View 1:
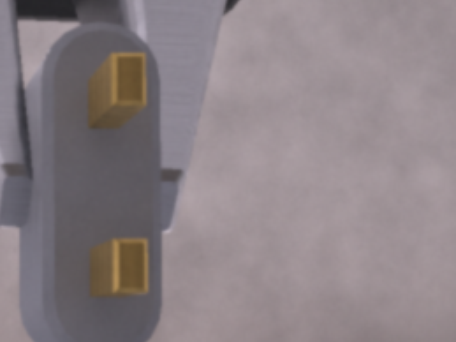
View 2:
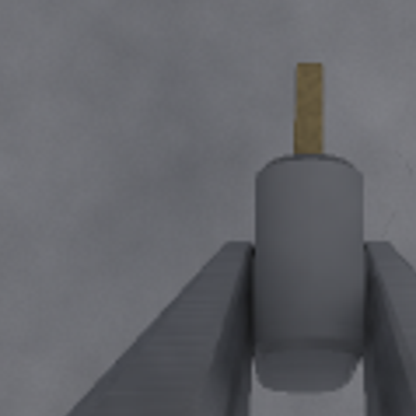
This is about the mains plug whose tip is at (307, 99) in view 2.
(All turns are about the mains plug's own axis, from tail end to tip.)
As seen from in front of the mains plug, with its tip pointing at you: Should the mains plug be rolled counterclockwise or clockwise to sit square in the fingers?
clockwise
